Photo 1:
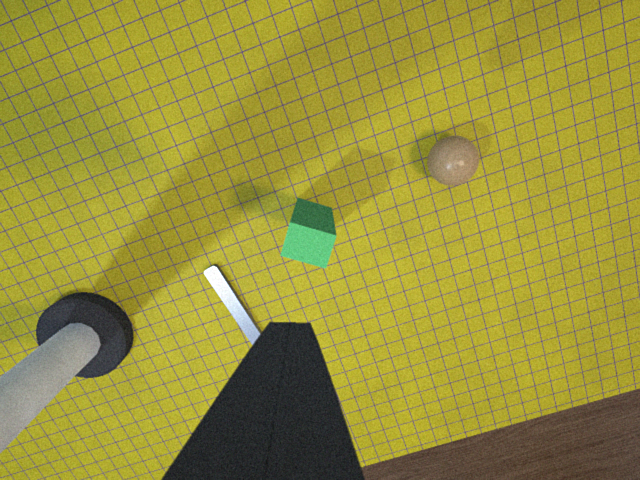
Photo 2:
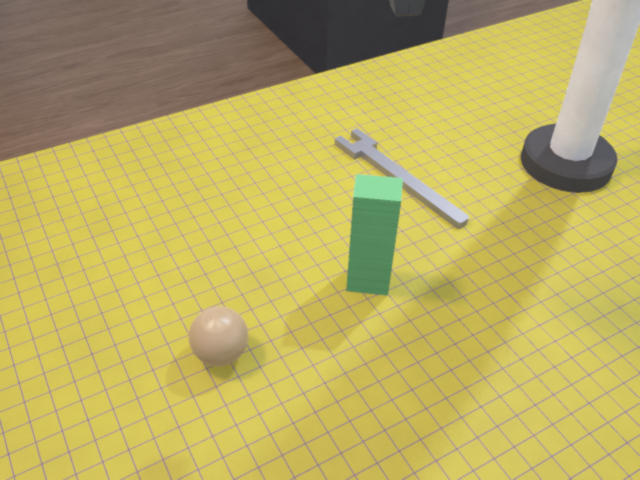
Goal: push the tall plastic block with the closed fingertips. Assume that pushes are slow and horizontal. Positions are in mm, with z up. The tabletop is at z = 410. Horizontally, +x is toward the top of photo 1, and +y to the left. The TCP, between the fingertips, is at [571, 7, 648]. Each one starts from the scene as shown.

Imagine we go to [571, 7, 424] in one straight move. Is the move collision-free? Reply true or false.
false

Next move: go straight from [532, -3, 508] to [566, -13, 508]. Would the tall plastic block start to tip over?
Yes
